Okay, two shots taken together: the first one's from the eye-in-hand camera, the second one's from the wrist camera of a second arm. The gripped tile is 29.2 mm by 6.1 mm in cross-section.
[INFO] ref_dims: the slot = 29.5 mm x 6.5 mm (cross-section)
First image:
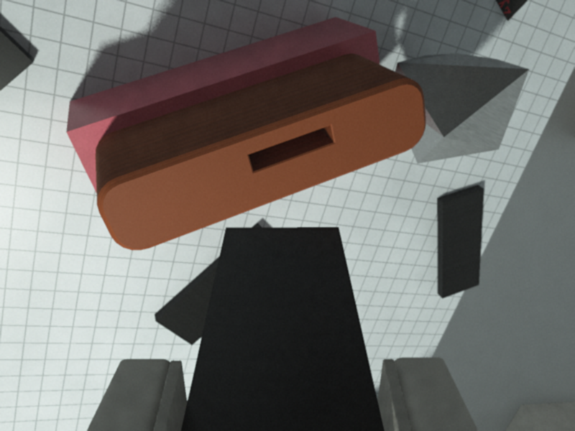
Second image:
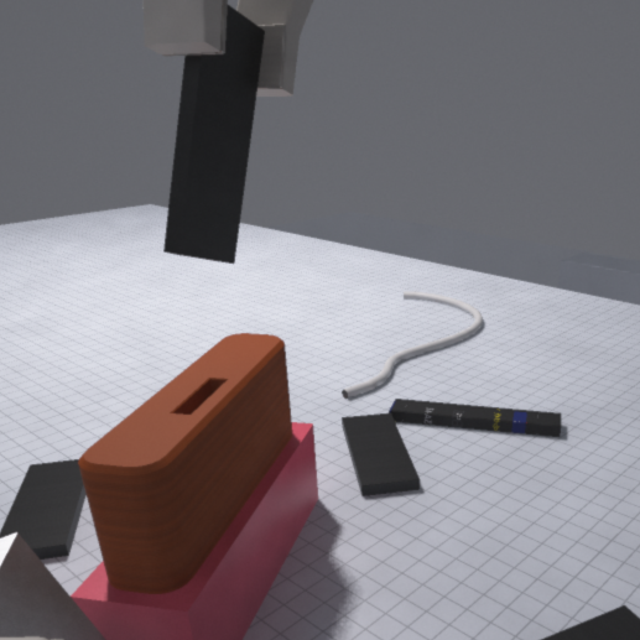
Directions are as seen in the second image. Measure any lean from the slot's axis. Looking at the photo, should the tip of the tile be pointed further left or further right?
It should be pointed further right.
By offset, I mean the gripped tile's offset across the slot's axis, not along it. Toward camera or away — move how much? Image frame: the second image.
17.6 mm toward the camera.
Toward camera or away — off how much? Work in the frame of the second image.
17.6 mm away from the camera.
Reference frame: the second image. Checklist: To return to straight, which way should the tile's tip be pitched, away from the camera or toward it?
The tip should be pitched 12° away from the camera.
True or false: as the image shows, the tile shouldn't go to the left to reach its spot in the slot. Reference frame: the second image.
False
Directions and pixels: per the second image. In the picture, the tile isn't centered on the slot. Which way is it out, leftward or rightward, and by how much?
Rightward, 6.5 mm
